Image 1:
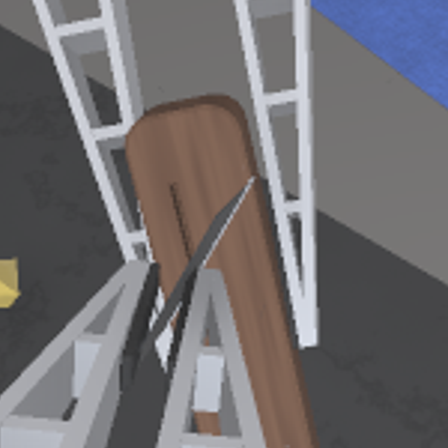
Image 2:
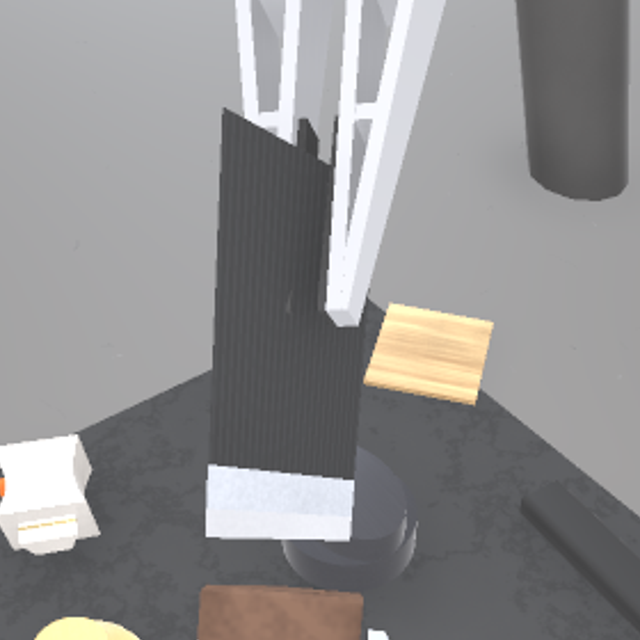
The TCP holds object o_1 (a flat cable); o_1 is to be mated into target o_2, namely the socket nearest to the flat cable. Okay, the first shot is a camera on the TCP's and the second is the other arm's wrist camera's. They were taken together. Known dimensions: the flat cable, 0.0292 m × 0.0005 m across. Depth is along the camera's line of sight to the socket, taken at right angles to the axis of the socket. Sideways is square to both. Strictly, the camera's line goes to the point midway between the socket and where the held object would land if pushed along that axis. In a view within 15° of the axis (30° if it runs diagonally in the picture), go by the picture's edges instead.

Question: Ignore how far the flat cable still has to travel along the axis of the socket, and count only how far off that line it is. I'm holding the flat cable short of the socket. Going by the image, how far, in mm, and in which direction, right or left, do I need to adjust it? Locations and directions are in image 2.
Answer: 6 mm, right

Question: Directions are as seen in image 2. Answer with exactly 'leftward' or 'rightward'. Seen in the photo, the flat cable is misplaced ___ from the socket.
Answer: leftward

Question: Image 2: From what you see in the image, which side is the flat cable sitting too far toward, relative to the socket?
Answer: The left

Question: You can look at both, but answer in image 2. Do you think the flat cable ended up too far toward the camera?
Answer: Yes

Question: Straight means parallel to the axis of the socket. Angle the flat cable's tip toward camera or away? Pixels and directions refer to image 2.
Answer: toward

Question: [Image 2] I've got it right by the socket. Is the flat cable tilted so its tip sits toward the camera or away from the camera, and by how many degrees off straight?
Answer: Tip away from the camera, 7°
